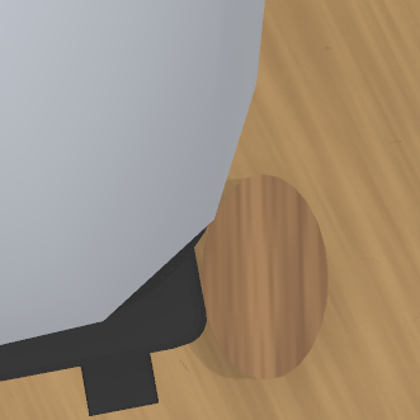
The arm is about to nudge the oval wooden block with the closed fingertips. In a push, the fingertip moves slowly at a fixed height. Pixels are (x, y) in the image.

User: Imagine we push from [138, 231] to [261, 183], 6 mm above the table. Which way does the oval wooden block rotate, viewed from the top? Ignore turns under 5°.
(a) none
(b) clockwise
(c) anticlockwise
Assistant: b
